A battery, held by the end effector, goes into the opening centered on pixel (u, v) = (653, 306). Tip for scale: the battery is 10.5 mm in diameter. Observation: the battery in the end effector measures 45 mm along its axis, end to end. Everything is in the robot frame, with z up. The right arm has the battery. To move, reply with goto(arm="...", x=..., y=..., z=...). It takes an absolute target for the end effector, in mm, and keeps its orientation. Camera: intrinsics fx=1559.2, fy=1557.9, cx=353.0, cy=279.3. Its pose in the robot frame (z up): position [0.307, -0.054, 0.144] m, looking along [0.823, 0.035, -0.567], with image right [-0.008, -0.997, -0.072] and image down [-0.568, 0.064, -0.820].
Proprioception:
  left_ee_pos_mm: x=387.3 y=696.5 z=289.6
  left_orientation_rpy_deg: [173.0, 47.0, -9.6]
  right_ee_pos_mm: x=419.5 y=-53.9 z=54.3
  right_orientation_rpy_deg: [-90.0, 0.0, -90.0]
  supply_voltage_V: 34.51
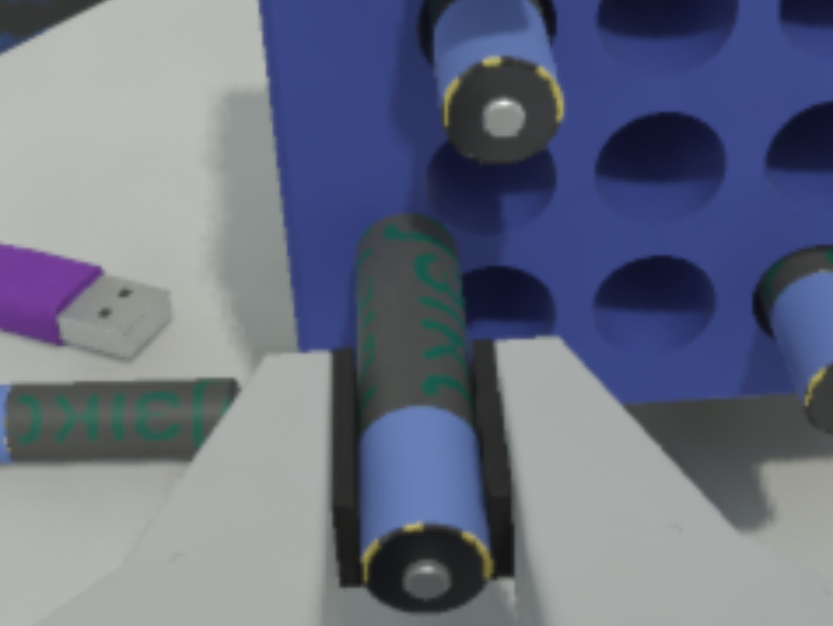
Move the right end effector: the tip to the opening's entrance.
goto(arm="right", x=421.7, y=-79.8, z=44.0)
